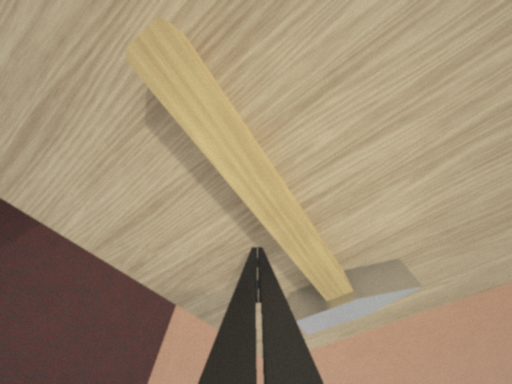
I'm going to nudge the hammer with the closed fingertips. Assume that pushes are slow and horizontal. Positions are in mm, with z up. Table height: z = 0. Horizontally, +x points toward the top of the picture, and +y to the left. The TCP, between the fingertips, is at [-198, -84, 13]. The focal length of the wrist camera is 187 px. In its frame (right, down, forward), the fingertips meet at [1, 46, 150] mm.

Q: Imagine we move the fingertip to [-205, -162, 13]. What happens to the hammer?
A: It slides, and turns clockwise by about 40° (seen from above).

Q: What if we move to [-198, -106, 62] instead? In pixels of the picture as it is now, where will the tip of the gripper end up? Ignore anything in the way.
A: [298, 312]

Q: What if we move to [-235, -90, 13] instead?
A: [263, 280]

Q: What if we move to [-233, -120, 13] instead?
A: [297, 278]

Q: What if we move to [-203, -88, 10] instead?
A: [262, 250]
